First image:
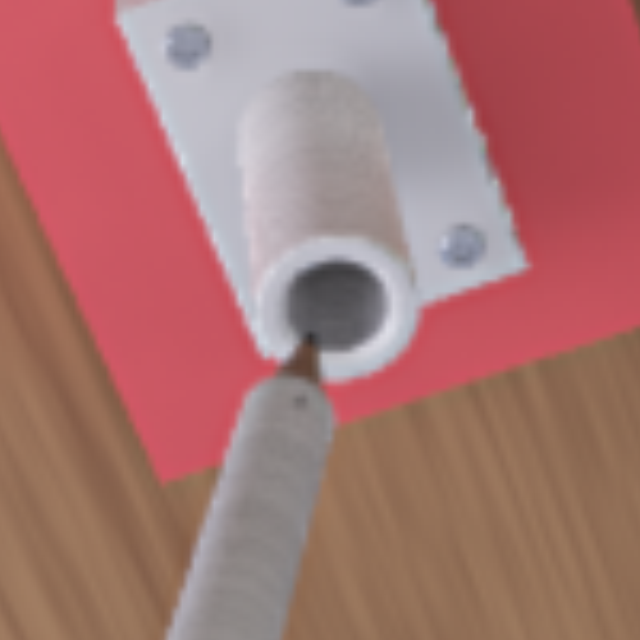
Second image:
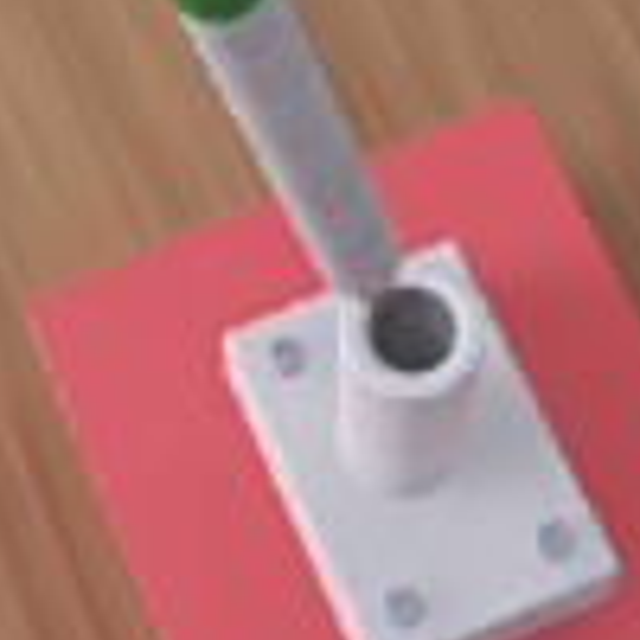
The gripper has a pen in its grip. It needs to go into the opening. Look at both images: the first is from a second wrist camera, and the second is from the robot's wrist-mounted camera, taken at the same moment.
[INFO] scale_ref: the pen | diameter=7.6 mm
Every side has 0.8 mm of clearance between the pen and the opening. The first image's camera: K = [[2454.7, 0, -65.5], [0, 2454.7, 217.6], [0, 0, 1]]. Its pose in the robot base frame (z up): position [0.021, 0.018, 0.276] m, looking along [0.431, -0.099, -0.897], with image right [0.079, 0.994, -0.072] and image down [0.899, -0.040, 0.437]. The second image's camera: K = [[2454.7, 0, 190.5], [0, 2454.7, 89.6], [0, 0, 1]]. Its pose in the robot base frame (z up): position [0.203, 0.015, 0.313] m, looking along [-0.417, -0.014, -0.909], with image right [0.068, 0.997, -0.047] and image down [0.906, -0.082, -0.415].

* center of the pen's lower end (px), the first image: (311, 335)
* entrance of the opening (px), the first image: (338, 311)
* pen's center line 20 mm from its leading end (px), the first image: (279, 449)
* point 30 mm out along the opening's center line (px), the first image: (367, 493)
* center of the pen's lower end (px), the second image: (388, 313)
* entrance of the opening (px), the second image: (413, 326)
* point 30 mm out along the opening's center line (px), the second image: (425, 213)
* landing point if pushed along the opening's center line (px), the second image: (387, 328)
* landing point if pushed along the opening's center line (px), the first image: (308, 311)
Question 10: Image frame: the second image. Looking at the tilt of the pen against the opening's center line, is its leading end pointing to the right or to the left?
right
